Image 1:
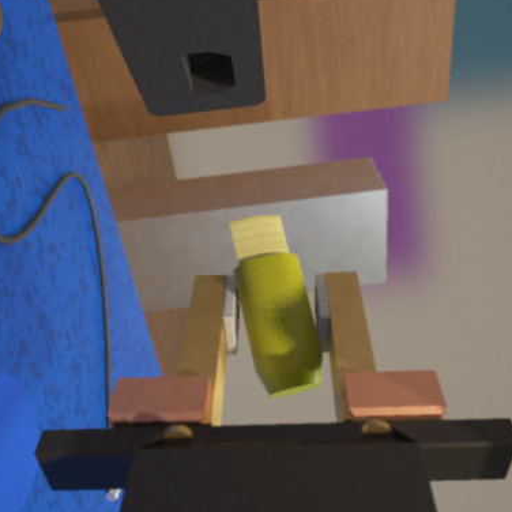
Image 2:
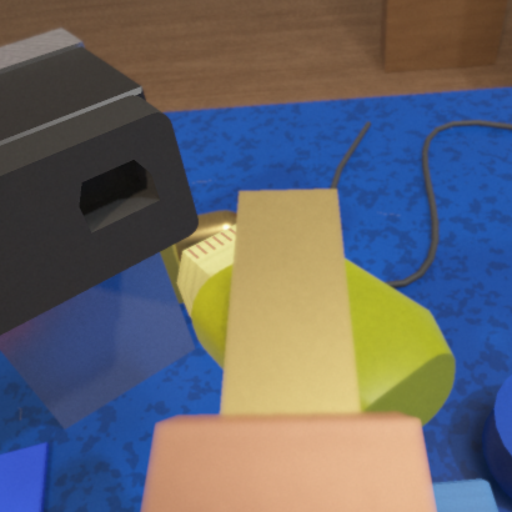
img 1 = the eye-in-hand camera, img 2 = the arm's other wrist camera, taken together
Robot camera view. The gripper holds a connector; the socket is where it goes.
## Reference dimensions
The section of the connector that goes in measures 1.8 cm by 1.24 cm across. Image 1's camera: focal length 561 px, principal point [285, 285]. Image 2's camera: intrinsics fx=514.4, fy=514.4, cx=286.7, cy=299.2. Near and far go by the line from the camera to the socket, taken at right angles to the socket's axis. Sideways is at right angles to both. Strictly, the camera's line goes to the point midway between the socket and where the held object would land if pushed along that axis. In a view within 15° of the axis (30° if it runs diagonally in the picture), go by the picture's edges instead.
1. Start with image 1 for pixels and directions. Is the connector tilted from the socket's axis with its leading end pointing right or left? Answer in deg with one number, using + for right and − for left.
-6
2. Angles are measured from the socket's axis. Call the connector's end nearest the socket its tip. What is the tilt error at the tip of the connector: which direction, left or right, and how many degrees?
Left, 6°
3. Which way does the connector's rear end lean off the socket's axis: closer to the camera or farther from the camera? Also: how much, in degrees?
Closer, 1°
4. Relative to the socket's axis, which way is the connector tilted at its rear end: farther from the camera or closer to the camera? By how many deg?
Closer, 1°
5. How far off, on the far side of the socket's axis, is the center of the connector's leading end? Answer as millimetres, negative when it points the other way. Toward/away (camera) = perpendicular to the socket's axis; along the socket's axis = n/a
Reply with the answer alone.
1.8
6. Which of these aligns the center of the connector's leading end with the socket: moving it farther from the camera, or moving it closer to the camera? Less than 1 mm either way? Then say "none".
Closer
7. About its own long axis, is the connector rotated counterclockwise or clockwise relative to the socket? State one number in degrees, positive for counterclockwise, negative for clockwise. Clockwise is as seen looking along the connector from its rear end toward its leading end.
-1
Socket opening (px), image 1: [210, 74]
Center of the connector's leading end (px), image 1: [256, 229]
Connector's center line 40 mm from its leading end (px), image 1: [293, 382]
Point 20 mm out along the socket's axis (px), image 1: [217, 139]
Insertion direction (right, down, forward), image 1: [-0.12, -0.96, 0.25]
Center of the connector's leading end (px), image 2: [224, 263]
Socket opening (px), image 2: [117, 194]
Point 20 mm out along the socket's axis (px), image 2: [157, 234]
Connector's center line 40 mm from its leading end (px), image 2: [390, 402]
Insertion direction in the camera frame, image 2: [-0.61, -0.54, 0.59]
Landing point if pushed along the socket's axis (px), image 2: [115, 162]
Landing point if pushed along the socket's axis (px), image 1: [238, 75]
